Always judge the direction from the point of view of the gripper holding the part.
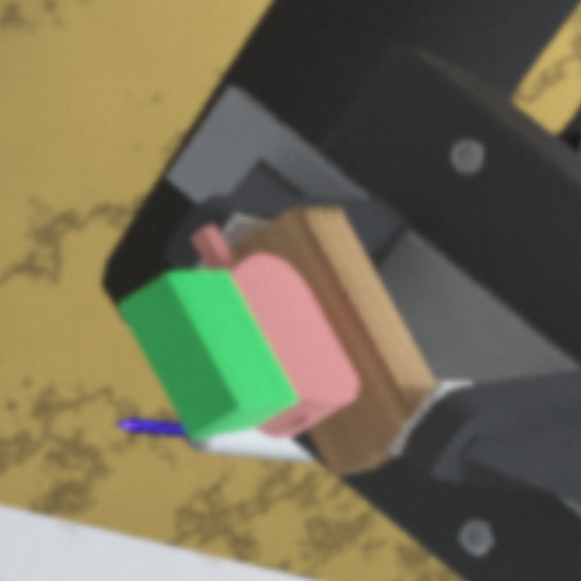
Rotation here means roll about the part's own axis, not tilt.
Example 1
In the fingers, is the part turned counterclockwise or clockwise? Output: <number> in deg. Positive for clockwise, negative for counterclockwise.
-23
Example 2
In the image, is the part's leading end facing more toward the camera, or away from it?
Toward
